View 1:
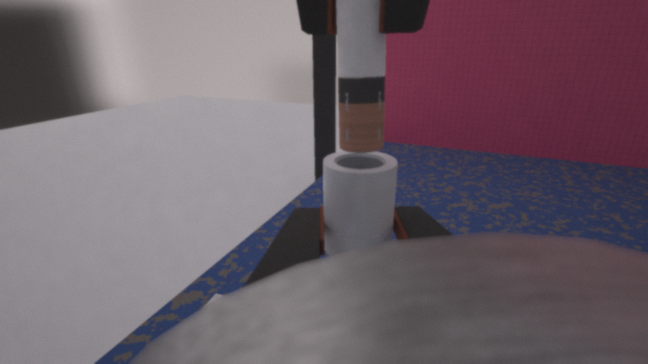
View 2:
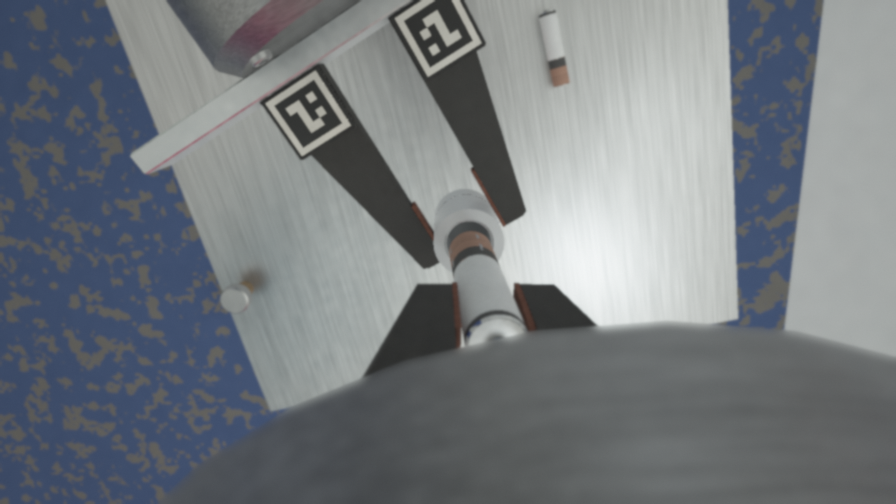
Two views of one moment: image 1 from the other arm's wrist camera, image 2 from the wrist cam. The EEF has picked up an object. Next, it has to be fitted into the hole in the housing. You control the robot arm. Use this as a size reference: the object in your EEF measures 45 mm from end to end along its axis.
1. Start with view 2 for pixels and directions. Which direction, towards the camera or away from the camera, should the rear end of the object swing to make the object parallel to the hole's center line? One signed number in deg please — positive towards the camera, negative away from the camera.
1

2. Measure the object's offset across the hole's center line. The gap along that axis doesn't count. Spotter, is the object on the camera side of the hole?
No

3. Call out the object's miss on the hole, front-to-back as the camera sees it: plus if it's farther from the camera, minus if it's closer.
+1.0 mm

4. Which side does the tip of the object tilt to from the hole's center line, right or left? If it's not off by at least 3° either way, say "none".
none

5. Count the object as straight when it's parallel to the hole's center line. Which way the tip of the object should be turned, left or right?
It should be turned to the right.
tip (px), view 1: [361, 148]
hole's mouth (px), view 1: [359, 160]
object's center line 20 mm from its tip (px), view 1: [361, 59]
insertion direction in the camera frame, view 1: [0.01, 0.93, 0.37]
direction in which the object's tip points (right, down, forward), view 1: [0.04, 0.94, 0.33]
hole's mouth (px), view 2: [469, 243]
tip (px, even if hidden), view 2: [470, 251]
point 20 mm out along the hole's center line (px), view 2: [474, 273]
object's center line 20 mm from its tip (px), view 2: [480, 284]
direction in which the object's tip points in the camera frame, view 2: [-0.06, -0.35, 0.94]
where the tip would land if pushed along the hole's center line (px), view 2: [469, 247]
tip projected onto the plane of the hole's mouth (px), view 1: [361, 159]

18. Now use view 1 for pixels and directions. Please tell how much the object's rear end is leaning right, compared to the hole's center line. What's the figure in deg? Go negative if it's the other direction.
-2

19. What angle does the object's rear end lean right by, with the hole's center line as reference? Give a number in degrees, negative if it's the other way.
-2
